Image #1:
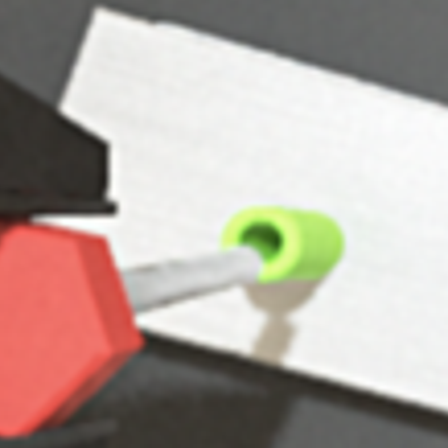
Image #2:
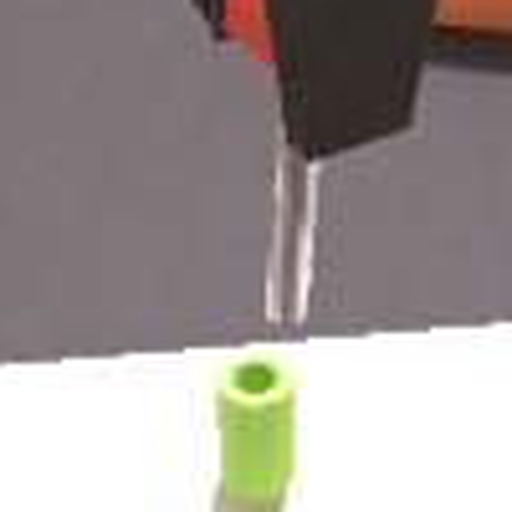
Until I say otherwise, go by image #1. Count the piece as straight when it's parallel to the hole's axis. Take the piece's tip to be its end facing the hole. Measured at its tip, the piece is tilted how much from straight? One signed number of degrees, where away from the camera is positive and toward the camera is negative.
+2.1°

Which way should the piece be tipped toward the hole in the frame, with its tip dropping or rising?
dropping

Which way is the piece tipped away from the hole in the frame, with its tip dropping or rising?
rising

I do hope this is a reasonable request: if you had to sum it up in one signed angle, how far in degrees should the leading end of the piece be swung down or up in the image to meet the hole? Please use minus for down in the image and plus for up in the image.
-5.3°

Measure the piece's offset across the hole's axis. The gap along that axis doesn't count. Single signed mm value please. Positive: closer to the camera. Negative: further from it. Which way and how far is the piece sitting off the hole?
2.3

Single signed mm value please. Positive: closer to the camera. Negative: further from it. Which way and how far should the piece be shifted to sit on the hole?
-2.3

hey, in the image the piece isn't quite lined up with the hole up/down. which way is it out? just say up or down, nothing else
down
